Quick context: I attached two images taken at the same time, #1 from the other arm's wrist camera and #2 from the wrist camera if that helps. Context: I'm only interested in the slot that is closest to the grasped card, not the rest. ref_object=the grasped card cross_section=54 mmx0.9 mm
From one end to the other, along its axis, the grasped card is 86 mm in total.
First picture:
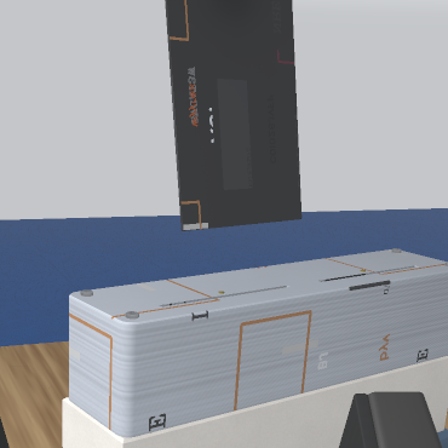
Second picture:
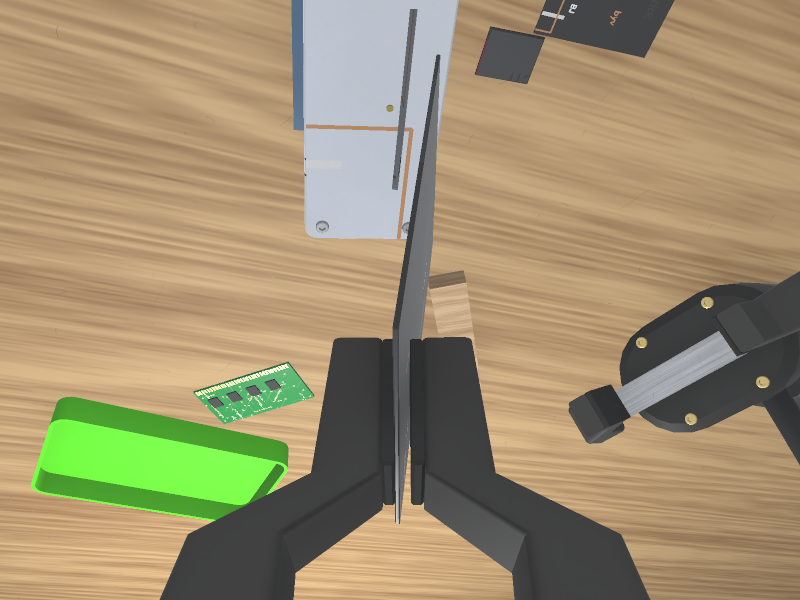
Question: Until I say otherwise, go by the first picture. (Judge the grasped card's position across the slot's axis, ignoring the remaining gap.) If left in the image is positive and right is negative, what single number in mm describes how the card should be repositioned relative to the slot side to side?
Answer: +4 mm
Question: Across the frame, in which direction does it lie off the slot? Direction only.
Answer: right
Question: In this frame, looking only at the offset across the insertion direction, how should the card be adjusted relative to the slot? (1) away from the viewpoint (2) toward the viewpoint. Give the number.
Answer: 1
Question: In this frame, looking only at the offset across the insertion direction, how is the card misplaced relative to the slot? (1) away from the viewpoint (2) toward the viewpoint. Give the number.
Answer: 2
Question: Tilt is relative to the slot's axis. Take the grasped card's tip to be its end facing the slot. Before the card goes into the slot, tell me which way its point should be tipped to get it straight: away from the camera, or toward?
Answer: Away
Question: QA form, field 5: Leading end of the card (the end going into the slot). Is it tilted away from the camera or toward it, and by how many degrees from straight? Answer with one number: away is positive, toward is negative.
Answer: -8.7°
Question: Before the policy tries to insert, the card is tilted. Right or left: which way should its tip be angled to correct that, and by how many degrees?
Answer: Left, 7.5 degrees
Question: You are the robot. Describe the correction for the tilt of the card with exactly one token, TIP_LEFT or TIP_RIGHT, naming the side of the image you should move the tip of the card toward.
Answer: TIP_LEFT
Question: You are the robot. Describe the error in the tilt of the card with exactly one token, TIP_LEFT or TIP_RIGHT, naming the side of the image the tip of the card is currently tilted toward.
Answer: TIP_RIGHT
